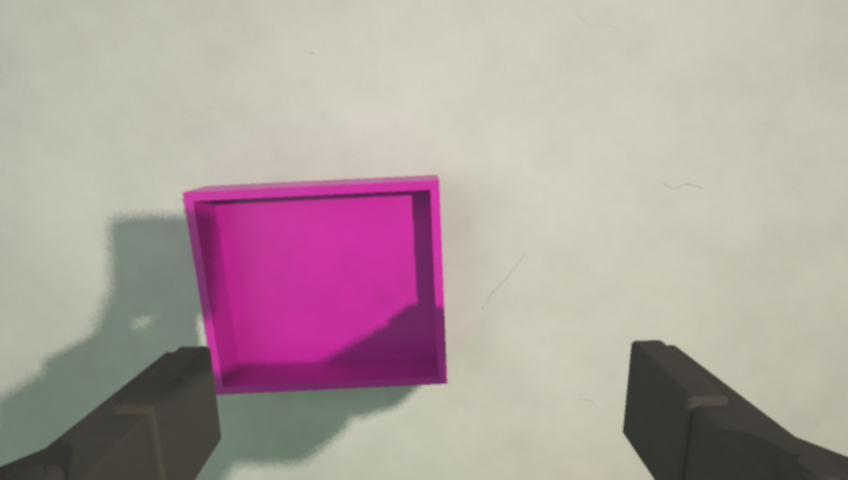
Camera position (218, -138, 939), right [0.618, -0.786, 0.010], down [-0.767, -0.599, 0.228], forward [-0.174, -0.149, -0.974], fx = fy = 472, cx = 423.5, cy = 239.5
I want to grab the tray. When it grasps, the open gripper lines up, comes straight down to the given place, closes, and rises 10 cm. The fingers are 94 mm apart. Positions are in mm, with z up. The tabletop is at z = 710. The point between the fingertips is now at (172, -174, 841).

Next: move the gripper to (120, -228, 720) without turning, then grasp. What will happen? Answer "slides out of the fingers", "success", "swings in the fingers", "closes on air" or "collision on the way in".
collision on the way in

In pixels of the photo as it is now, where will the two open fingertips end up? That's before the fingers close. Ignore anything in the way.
(348, 393) and (531, 391)

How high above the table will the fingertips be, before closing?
10 mm

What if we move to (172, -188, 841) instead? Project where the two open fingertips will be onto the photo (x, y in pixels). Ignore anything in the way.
(266, 425) and (667, 419)

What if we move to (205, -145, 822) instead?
(219, 192) and (598, 188)

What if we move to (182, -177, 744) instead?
(329, 256) and (549, 253)
